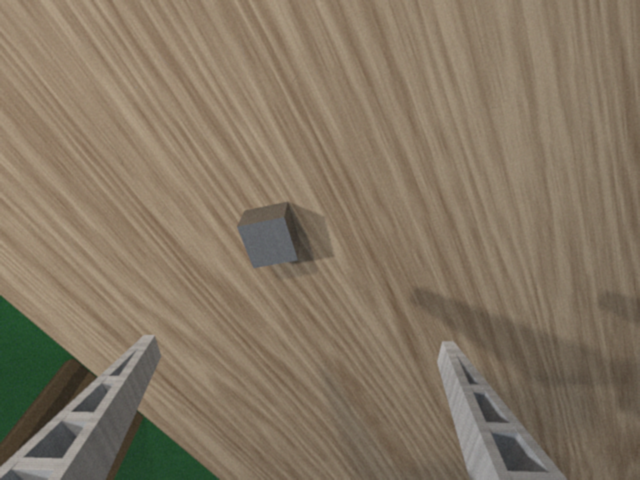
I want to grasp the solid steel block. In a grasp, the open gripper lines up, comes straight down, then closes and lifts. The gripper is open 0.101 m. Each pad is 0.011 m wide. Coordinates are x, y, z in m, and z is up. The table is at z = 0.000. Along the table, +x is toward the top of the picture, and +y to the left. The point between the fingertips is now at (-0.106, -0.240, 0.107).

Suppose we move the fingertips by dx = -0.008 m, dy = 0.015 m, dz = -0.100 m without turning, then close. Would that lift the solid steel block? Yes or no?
Yes

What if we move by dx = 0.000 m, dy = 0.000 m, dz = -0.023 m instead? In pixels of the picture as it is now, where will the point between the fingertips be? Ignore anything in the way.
(302, 305)

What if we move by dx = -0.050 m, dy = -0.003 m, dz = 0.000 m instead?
(307, 431)
